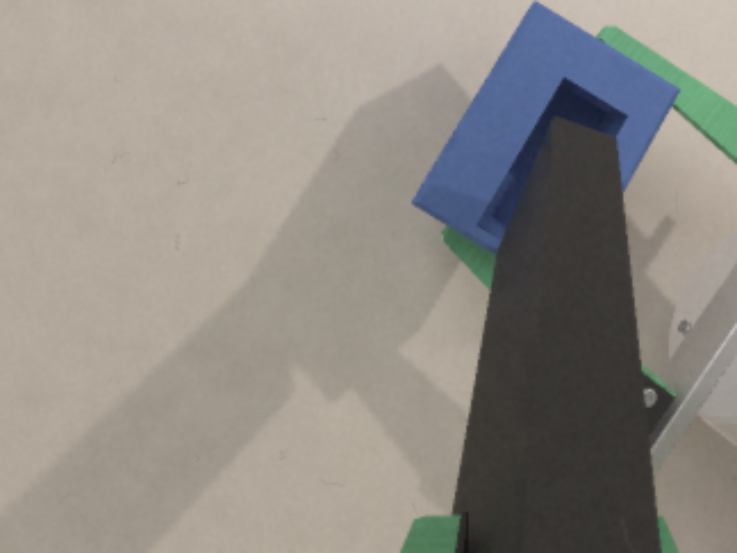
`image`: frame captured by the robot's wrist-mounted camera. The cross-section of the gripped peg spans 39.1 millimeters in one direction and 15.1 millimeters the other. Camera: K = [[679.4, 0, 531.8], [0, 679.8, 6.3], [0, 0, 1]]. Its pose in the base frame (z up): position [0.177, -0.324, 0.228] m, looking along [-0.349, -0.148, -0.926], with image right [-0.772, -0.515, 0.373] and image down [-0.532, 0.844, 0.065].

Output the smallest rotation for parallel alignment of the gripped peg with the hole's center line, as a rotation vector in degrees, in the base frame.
[24, 6, -9]
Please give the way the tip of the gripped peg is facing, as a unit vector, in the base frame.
[-0.21, -0.44, -0.87]
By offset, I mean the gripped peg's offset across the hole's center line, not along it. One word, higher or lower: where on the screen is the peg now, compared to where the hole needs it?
lower
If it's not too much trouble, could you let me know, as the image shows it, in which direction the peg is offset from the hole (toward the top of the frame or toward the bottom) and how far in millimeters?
Toward the bottom of the frame, 3.8 mm
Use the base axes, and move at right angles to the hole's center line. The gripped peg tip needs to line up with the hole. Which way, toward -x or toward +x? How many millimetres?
+x, 0.4 mm
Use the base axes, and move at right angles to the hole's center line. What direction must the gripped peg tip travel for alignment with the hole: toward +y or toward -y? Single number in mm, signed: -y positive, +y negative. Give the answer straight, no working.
+4.1
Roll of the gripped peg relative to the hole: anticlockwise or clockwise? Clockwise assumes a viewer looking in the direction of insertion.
Anticlockwise
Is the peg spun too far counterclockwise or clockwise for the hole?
Counterclockwise
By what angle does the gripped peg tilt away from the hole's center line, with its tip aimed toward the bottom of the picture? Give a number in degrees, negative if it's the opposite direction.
-25
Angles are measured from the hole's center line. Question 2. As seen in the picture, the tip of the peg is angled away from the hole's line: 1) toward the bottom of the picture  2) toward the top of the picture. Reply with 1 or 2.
2
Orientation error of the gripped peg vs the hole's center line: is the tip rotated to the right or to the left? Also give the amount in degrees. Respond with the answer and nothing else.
Right, 8 degrees
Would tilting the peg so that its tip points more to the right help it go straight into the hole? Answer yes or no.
no
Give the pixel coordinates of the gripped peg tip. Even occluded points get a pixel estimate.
[554, 194]
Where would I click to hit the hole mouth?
[553, 169]
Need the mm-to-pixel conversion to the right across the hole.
3.8
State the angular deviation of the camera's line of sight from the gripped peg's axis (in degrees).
34 degrees
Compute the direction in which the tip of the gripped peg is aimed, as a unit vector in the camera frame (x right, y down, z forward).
[0.06, -0.31, 0.95]
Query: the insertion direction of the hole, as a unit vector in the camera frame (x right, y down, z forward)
[-0.09, 0.12, 0.99]
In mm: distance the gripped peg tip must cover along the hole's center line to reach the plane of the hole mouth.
Can't tell exactly from nearly end-on: roughly 11 to 30 mm. A side view would settle it.
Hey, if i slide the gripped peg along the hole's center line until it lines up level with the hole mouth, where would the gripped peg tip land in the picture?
[547, 184]
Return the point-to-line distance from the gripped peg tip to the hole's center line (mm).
4.1 mm
